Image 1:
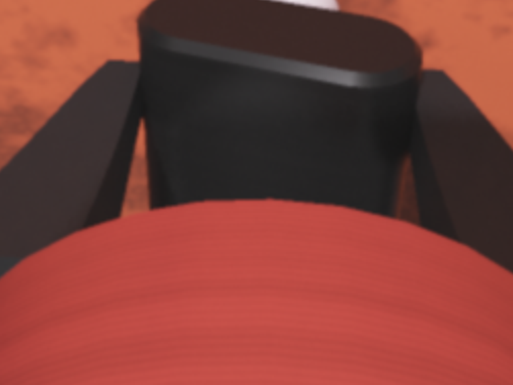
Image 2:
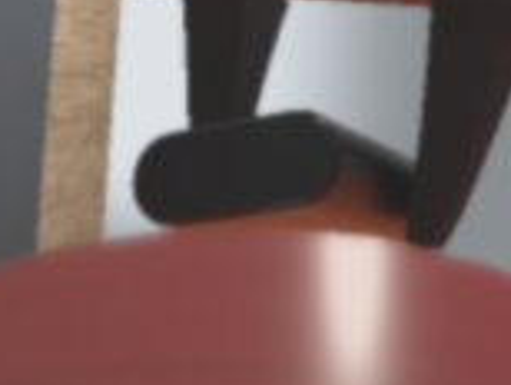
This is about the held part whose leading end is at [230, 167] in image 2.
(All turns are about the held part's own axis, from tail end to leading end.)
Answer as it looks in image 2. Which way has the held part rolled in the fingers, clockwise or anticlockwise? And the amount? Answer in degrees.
16 degrees anticlockwise

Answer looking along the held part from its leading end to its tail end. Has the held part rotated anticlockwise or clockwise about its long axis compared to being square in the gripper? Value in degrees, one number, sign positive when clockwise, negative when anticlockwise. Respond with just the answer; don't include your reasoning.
-16

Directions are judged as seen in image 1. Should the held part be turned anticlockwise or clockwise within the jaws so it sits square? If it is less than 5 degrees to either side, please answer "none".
anticlockwise
